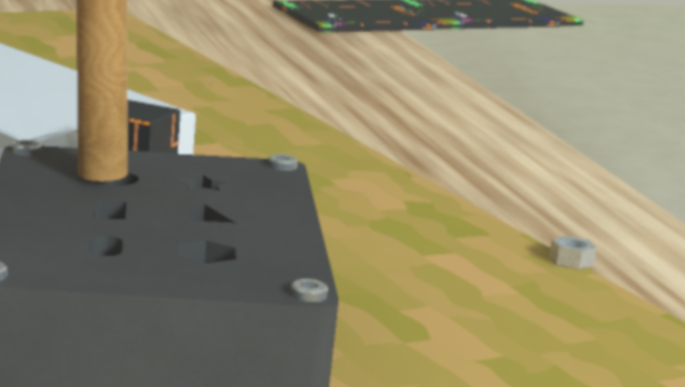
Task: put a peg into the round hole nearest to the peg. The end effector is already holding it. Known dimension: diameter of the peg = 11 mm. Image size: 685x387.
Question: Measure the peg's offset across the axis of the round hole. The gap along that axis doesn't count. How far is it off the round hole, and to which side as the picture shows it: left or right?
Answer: 2.6 mm to the left
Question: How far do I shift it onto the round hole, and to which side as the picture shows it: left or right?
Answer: 2.6 mm to the right
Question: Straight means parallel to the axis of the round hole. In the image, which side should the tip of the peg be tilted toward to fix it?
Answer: Left
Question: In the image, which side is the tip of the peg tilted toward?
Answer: Right
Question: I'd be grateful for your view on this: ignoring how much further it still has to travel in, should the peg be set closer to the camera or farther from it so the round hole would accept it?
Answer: farther
